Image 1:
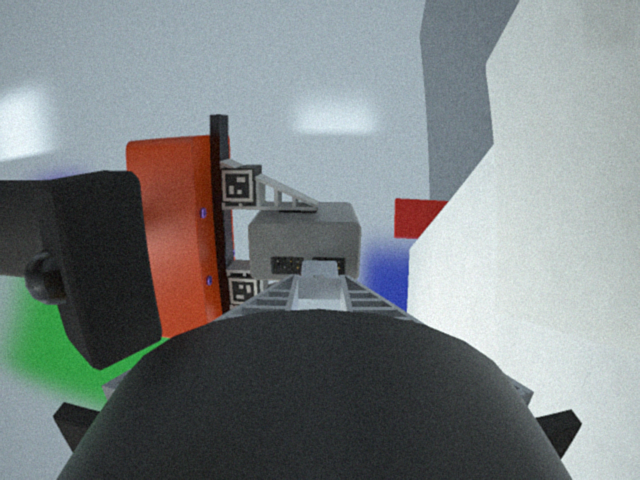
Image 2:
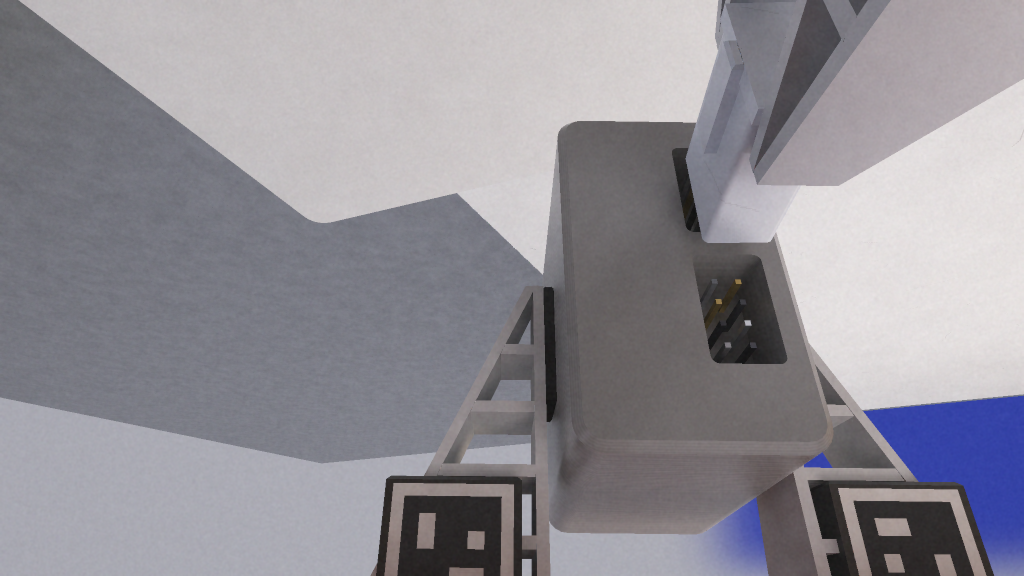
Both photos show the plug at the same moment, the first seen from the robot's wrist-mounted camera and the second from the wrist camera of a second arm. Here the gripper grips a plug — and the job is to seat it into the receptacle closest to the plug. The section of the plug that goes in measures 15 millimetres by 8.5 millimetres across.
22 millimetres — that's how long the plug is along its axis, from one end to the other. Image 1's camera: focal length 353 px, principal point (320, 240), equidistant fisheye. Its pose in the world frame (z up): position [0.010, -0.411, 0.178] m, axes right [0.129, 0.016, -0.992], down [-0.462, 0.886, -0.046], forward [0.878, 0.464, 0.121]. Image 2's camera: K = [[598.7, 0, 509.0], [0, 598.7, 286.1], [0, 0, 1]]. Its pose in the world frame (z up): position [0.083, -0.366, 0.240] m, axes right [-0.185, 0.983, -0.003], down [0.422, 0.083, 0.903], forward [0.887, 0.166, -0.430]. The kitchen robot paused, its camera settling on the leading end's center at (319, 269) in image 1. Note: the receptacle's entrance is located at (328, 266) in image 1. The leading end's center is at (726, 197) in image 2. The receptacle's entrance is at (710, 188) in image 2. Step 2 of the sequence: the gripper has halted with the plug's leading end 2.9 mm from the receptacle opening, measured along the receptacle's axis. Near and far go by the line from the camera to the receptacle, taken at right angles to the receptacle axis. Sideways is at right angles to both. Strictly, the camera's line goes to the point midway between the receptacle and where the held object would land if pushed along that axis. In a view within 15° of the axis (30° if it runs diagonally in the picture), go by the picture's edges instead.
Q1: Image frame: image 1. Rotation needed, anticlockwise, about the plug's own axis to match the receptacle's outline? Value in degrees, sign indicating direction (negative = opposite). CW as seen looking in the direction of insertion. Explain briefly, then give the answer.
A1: Across its leading end, its midline runs from (302, 269) to (336, 269)
Matched to the receptacle, that would run from (302, 269) to (336, 269)
So it's rolled about 0°
Final answer: 0
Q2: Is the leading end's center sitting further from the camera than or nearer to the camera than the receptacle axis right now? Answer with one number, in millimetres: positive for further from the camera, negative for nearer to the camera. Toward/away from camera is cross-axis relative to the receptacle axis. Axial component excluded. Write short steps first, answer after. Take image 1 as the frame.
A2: Image 1: leading end at (319, 269), receptacle at (328, 266)
Image 2: leading end at (726, 197), receptacle at (710, 188)
Let g be the gap along the axis, d the offset away from image 1's camera, and s the offset to the right in image 1
s ≈ -4.2 mm
In image 1 it looks 1.2 mm out along the axis: 0.37 g + 0.93 d + 0.03 s = 1.2
In image 2 it looks -0.5 mm out along the axis: 0.71 g + 0.33 d + 0.62 s = -0.5
Solving: g = 2.8 mm, d = 0.3 mm
Final answer: 0.3
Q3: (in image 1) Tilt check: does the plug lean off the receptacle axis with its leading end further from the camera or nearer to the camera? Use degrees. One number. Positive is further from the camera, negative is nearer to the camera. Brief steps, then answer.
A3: Leading end at (319, 269)
20 mm back along its center line: (319, 287)
If it were straight, that would be at (319, 289)
The difference has a component of 1.9 px nearer to the camera
At about 2.29 px/mm, that's 1.9 / 2.29 = 0.8 mm
Its tail end leans asin(0.8 / 20) = 2° that way, so its leading end points further from the camera
Final answer: 2
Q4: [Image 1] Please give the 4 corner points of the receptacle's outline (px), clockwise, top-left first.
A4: (312, 257), (346, 257), (345, 275), (311, 275)
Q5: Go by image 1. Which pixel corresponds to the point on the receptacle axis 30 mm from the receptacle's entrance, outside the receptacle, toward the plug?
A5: (330, 296)
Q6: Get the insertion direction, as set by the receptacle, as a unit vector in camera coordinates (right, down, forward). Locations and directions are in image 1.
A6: [0.00, -0.30, 0.95]
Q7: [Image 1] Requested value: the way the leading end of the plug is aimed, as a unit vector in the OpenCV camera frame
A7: [0.00, -0.26, 0.96]
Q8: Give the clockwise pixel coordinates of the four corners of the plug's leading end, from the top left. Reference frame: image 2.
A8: (684, 156), (747, 155), (772, 243), (702, 244)
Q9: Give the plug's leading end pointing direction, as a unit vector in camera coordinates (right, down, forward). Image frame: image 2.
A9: [0.03, 0.54, 0.84]
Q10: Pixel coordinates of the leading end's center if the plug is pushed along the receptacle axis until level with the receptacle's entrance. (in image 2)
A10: (719, 212)
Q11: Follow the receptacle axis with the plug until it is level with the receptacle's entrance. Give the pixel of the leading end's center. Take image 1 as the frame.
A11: (319, 267)
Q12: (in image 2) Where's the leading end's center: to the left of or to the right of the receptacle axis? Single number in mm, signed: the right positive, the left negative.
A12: 2.3
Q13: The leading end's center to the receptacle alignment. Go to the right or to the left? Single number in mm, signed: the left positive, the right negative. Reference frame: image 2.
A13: 2.3
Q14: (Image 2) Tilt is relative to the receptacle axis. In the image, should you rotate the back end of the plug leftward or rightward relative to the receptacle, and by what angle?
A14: Rightward, 2°
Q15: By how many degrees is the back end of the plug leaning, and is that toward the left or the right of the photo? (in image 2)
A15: 2°, toward the left.
